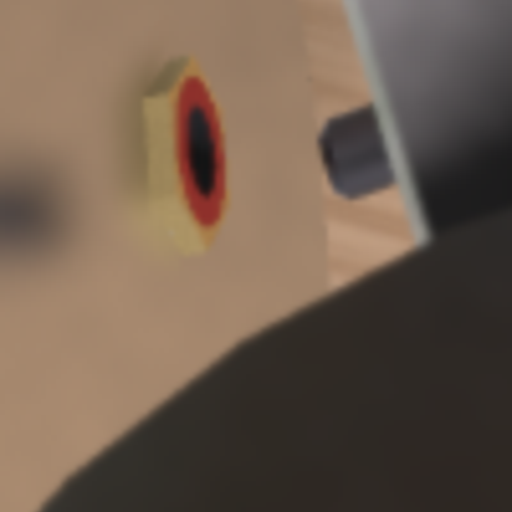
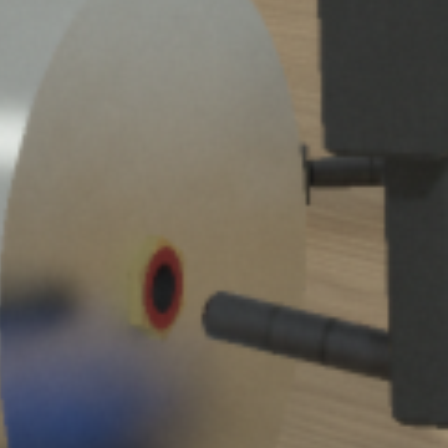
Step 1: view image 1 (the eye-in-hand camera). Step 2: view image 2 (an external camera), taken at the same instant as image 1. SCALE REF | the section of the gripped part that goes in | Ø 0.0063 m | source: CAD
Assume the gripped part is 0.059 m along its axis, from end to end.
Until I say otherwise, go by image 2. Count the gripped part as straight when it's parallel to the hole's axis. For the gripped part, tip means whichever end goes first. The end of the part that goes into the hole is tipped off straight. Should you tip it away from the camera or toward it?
away
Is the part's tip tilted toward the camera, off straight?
Yes.
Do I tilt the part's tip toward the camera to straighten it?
No.
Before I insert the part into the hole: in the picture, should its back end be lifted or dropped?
Lifted
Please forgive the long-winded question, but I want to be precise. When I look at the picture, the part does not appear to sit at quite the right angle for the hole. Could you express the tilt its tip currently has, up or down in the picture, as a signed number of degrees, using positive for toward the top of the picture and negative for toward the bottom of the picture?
+8°
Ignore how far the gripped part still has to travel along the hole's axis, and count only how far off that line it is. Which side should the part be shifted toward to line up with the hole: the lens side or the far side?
the far side
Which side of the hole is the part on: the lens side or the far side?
the lens side
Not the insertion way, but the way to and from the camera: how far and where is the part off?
3.0 mm too close to the camera
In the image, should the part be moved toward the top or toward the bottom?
Top
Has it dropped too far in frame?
Yes
